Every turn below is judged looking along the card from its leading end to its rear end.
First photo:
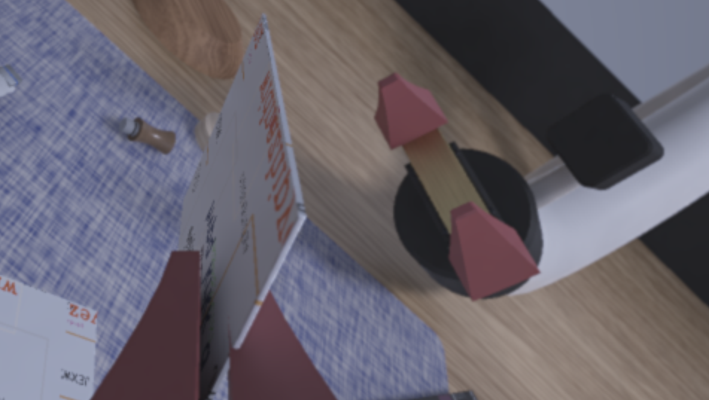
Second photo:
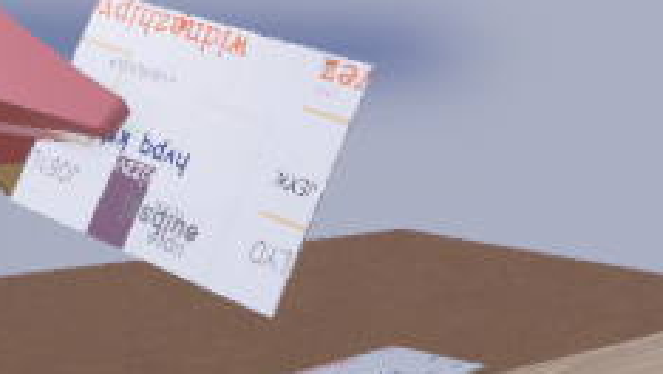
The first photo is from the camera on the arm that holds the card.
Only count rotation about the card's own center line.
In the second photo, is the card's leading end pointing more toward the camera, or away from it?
toward
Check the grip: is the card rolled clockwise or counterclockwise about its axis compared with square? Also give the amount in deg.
counterclockwise, 21 degrees
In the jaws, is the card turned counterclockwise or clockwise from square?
counterclockwise
